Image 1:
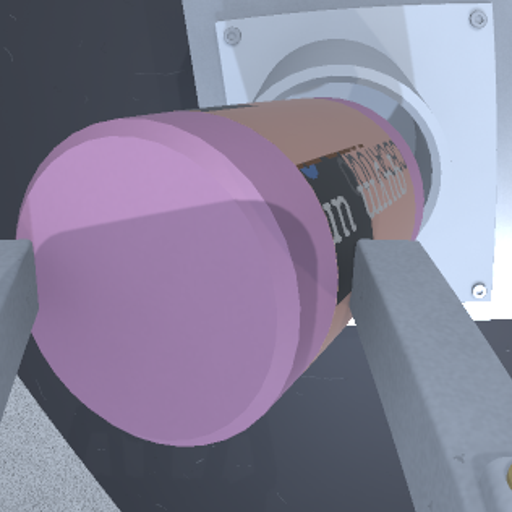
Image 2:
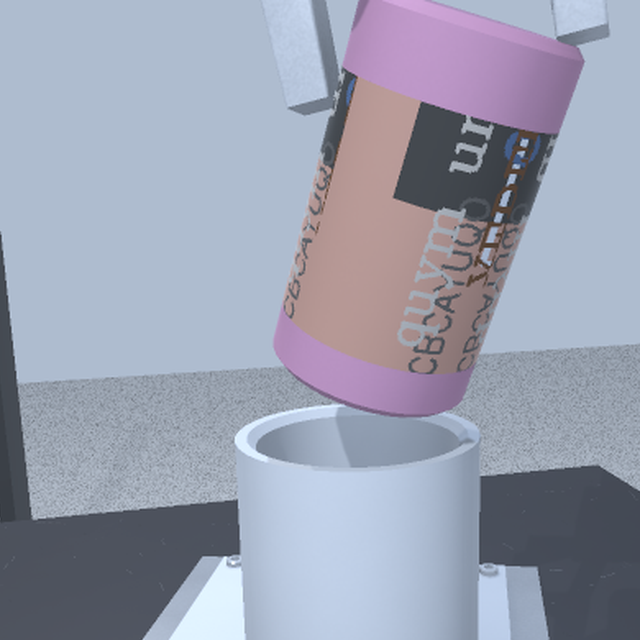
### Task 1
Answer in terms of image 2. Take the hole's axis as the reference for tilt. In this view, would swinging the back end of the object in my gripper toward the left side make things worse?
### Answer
No
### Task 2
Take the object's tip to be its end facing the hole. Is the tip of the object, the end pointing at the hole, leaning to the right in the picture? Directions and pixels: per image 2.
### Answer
No
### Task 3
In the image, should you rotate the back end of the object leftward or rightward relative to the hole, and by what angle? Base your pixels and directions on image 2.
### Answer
Leftward, 16°
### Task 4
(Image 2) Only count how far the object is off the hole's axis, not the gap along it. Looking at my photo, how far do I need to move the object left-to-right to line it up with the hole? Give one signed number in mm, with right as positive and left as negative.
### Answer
-2.6 mm
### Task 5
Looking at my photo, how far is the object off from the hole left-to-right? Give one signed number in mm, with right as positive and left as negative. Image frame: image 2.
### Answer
+2.6 mm
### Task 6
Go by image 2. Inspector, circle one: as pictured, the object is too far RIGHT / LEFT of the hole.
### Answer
Right
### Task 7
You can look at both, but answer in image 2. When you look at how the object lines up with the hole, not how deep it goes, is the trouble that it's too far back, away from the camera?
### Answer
No
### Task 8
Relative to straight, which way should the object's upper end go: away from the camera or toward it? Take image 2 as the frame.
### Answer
Its upper end should go away from the camera.
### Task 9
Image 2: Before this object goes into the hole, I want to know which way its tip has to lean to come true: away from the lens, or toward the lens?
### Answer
Toward the lens
